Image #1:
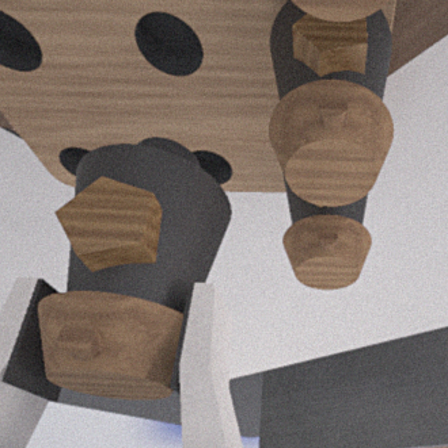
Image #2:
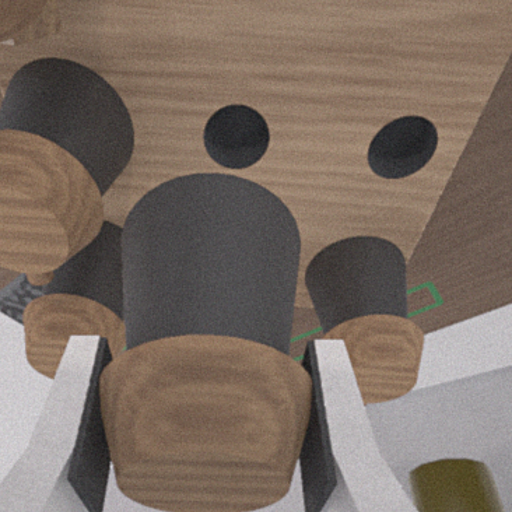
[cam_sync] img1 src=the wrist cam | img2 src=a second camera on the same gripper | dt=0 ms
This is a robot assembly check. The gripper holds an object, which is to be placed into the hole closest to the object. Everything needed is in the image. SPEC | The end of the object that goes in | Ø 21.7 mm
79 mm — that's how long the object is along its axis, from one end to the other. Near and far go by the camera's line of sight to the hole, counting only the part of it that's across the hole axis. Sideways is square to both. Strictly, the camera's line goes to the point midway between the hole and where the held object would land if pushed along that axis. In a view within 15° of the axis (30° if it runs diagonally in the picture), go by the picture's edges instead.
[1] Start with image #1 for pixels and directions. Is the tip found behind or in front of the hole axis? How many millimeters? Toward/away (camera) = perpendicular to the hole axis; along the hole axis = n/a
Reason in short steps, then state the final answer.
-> Image #1: tip at [168, 161], hole at [169, 46]
Image #2: tip at [212, 215], hole at [236, 138]
Let g be the gap along the axis, d the offset away from image #1's camera, and s the offset to the right in image #1
s ≈ 7.2 mm
In image #1 it looks 32.8 mm out along the axis: 0.6 g + 0.8 d - 0.02 s = 32.8
In image #2 it looks 20.3 mm out along the axis: 0.45 g - 0.79 d - 0.41 s = 20.3
Solving: g = 53.5 mm, d = 1.0 mm
Answer: Behind, 1.0 mm
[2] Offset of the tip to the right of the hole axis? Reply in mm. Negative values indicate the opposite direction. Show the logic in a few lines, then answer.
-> Tip at [168, 161], hole at [169, 46]
Gap along the axis ≈ 53.3 mm
Pushed straight in, it lands at [188, 57]
Its miss has a component of 21.1 px to the right
Scale that way ≈ 2.95 px/mm
Offset = 21.1 / 2.95 = 7.2 mm
Answer: 7.2
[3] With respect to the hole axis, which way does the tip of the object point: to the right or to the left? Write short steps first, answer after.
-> Tip at [168, 161]
50 mm back along its center line: [136, 290]
If it were straight, that would be at [142, 290]
The difference has a component of 6.3 px to the left
At about 3.75 px/mm, that's 6.3 / 3.75 = 1.7 mm
Its back end leans asin(1.7 / 50) = 2° that way, so its tip points to the right
Answer: Right
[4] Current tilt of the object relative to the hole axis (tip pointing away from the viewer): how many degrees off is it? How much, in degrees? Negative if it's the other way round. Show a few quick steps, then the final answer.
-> If it were straight, the object would be seen about 48° from end-on
It's seen about 49° from end-on
Its back end leans 49 - 48 = 1° away from the viewer, so its tip points toward the viewer
Answer: -1
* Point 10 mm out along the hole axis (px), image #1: [165, 63]
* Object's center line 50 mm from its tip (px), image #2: [207, 355]
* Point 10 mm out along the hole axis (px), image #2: [235, 152]
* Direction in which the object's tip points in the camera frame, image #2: [0.01, -0.78, 0.63]
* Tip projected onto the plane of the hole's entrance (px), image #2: [220, 126]
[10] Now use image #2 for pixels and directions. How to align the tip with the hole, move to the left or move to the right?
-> Right
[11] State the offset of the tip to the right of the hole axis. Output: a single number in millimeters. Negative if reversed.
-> -6.0
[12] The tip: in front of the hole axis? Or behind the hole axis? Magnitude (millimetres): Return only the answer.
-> In front, 4.1 mm
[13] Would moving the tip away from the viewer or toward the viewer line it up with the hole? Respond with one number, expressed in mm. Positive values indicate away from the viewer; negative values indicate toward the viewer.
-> 4.1
